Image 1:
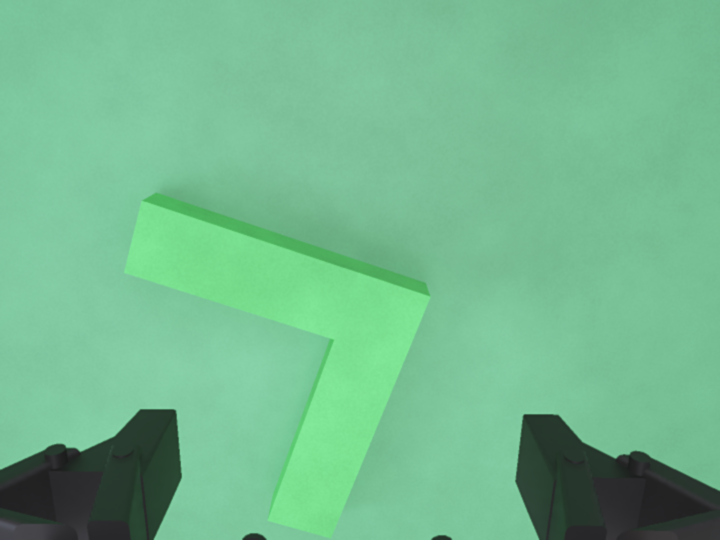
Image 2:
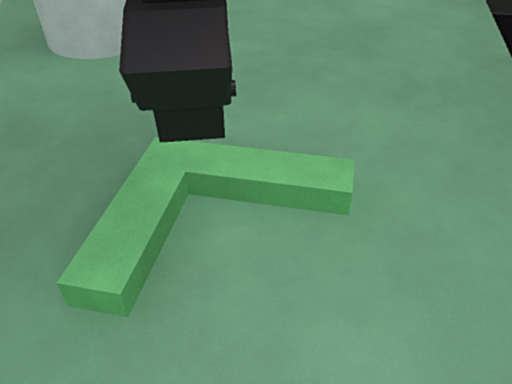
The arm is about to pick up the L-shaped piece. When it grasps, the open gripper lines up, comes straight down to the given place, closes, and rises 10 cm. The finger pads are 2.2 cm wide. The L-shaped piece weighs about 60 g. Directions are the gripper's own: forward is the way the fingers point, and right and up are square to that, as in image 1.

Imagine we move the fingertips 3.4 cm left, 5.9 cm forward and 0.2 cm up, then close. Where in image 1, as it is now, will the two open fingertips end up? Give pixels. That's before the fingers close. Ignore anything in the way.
[130, 343] and [383, 347]

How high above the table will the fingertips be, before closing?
0.6 cm

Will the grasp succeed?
No.
